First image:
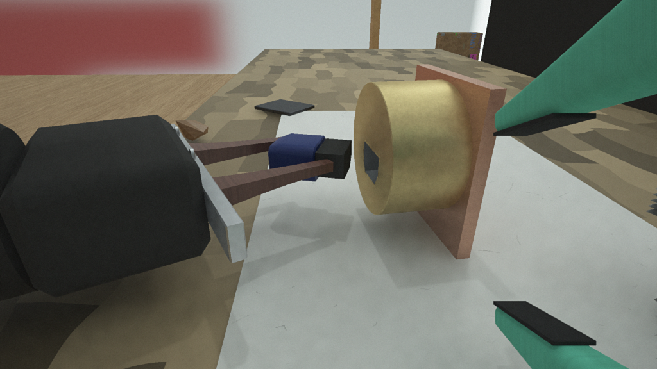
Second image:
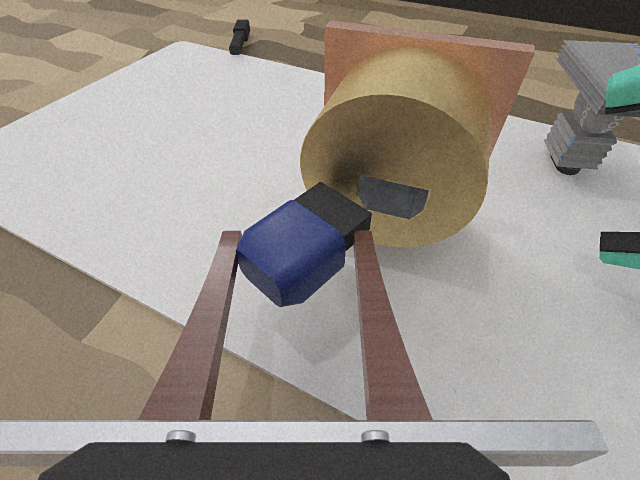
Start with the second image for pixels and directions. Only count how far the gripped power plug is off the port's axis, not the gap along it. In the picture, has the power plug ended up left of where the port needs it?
Yes

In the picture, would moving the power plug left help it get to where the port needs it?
No

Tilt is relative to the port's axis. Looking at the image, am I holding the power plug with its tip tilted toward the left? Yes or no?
No

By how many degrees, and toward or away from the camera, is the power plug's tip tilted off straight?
5 degrees, toward the camera.

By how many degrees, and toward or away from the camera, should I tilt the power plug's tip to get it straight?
5 degrees, away from the camera.

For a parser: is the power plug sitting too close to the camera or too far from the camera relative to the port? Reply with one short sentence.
It is too far from the camera.
